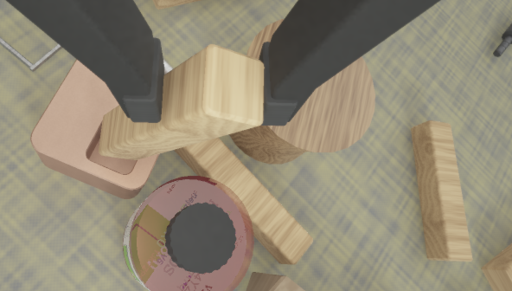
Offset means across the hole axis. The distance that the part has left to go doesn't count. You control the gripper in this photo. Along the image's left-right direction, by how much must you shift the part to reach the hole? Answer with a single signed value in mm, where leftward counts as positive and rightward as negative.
+1 mm

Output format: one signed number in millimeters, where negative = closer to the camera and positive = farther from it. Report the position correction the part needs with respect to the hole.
-3

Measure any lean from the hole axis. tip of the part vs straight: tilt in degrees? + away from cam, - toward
+3.4°

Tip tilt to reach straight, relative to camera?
3.4° toward the camera.

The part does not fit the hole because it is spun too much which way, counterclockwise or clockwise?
counterclockwise

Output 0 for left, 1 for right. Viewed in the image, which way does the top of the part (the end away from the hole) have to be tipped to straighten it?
0

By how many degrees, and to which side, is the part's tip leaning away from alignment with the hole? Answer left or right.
16.7 degrees, left

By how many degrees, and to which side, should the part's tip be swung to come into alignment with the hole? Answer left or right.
16.7 degrees, right
